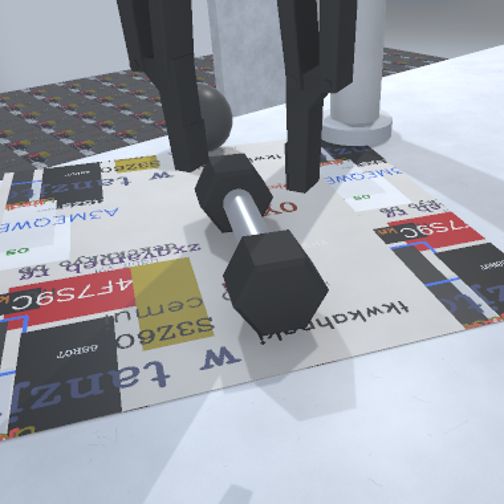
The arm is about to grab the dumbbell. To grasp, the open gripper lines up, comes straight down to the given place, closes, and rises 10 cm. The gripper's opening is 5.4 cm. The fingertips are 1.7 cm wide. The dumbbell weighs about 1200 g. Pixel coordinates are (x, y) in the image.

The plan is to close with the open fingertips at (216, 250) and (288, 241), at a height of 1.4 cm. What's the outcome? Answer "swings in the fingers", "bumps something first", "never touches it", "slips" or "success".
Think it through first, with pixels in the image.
Way in: clear.
The fingers overlap it by 2.4 cm from their tips.
Width at the pads: 2.4 cm
Once gripped, the pads press on it head-on.
Weight: about 1200 g
Center of mass: (251, 231), 0.0 cm horizontally from the middle of where it's gripped
The pads can hold that.
Answer: success
